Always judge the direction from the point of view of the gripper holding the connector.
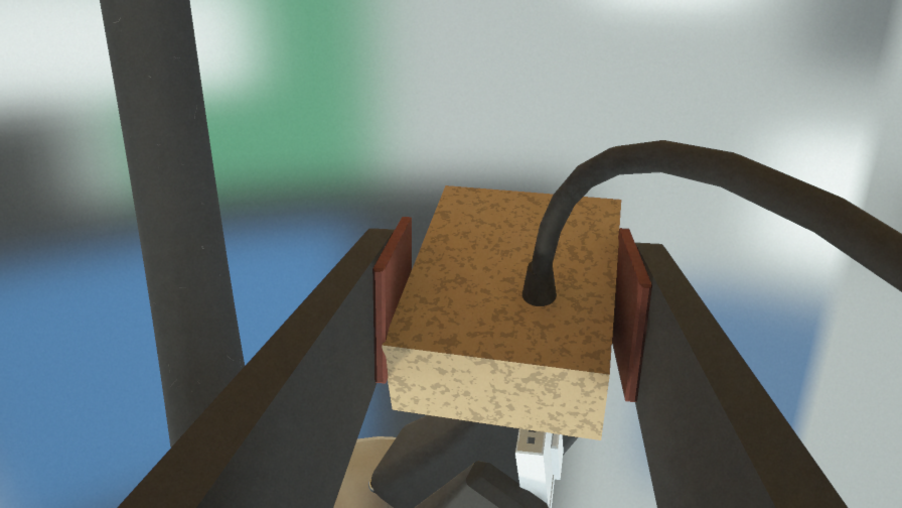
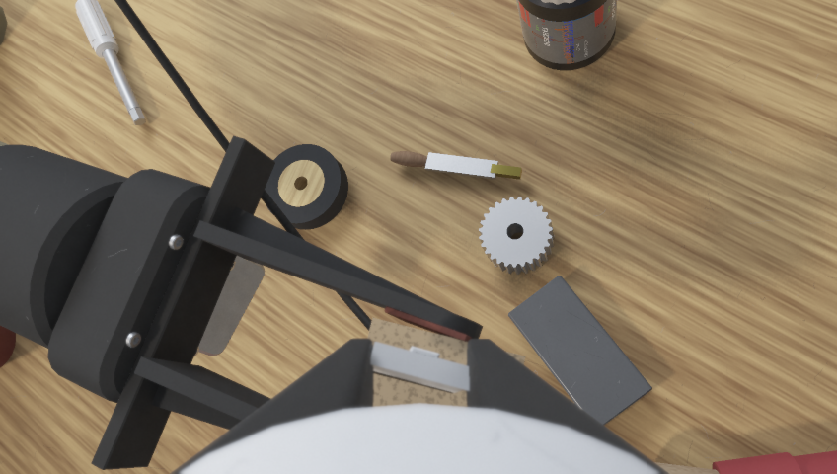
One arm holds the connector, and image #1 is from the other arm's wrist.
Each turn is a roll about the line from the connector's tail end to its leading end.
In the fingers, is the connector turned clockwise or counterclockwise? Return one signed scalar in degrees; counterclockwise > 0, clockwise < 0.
-14
